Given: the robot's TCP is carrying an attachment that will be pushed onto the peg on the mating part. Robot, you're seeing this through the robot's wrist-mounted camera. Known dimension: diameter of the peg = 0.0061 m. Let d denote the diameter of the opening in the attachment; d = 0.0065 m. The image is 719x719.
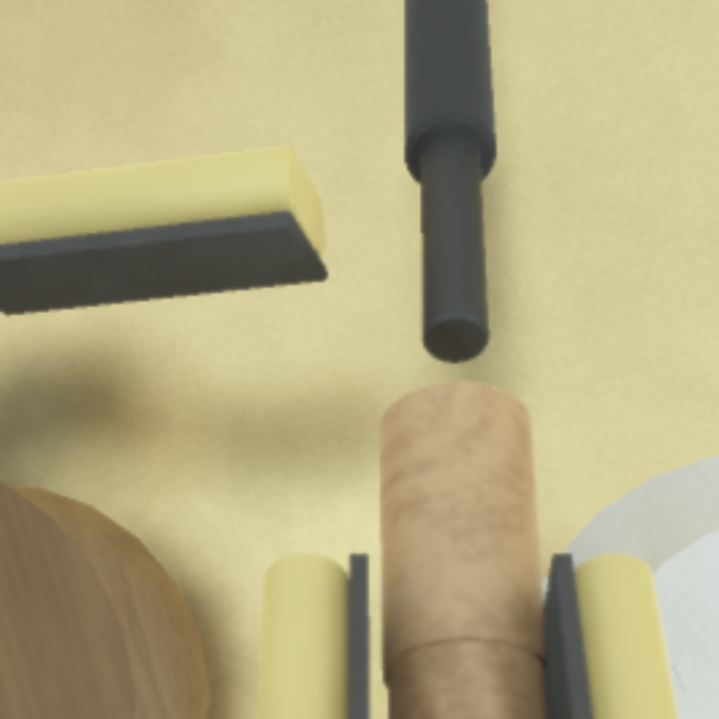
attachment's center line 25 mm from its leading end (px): [465, 685]
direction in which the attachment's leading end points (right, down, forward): [0.00, -0.89, 0.45]
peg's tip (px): [455, 341]
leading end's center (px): [454, 426]

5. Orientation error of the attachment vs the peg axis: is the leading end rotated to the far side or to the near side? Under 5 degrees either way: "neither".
near side

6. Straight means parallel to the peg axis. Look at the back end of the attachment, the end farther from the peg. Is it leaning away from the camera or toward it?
Away
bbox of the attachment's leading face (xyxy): [379, 379, 530, 468]

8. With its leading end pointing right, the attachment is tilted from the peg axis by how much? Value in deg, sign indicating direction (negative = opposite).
-1

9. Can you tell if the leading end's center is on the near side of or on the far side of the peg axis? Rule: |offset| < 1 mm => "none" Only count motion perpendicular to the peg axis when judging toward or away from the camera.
far side

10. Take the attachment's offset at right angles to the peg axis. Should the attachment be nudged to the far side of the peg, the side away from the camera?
No
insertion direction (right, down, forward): [0.02, -0.82, 0.58]
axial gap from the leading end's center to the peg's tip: 9 mm
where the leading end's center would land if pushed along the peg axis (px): [453, 355]
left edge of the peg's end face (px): [422, 342]
